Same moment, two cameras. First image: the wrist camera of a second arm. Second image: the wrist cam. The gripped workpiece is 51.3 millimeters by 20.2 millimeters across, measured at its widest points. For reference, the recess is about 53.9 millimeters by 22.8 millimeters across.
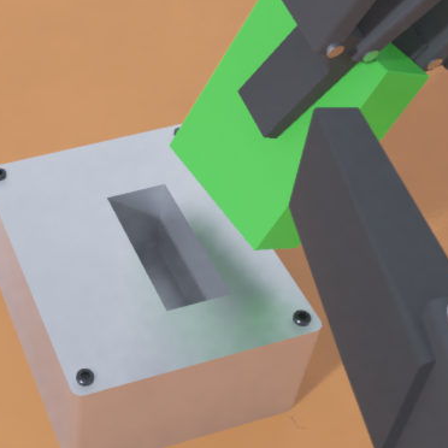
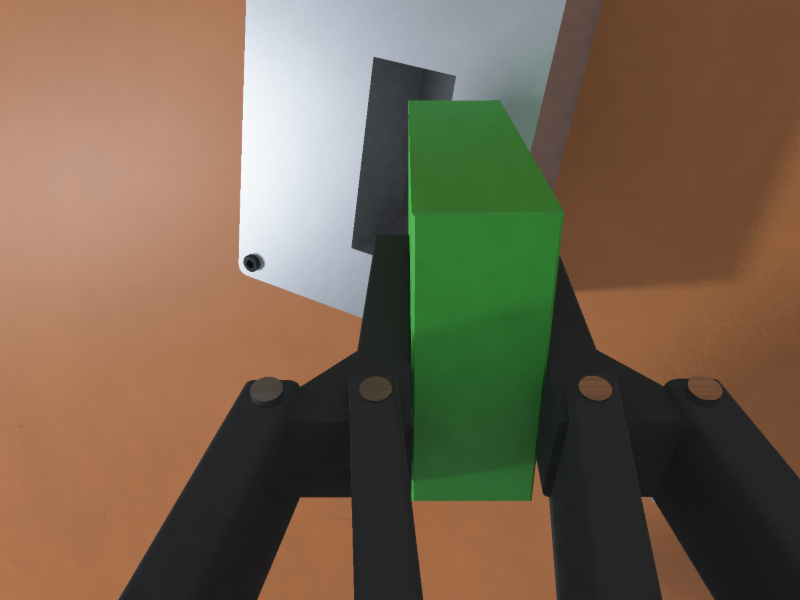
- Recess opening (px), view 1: (165, 243)
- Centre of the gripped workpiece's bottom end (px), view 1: (230, 196)
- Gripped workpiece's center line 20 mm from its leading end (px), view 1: (261, 150)
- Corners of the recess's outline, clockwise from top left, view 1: (106, 197), (164, 183), (231, 294), (166, 311)
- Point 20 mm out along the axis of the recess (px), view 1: (171, 203)
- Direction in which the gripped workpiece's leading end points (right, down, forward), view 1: [-0.37, 0.74, 0.56]
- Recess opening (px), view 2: (399, 169)
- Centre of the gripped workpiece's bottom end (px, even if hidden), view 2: (450, 209)
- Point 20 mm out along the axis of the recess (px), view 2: (364, 188)
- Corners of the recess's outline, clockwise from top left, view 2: (373, 56), (456, 75), (422, 271), (351, 248)
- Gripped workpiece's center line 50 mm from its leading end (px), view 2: (468, 312)
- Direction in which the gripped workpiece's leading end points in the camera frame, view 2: [0.00, -0.47, 0.88]
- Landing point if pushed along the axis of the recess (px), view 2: (473, 191)
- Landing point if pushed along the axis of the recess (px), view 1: (223, 229)

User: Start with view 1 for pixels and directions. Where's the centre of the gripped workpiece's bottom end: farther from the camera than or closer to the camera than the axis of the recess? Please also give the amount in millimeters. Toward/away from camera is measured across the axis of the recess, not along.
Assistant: Farther, 11.4 mm

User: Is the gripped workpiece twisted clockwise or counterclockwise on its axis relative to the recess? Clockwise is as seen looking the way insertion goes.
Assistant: Counterclockwise

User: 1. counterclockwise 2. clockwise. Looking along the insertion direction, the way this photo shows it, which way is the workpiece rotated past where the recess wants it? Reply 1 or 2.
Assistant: 1

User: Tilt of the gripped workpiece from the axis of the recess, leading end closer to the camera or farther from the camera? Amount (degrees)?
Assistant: Closer, 15 deg

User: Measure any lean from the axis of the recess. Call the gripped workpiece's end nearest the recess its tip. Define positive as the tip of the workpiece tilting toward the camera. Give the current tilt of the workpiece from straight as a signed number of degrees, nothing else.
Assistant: 15
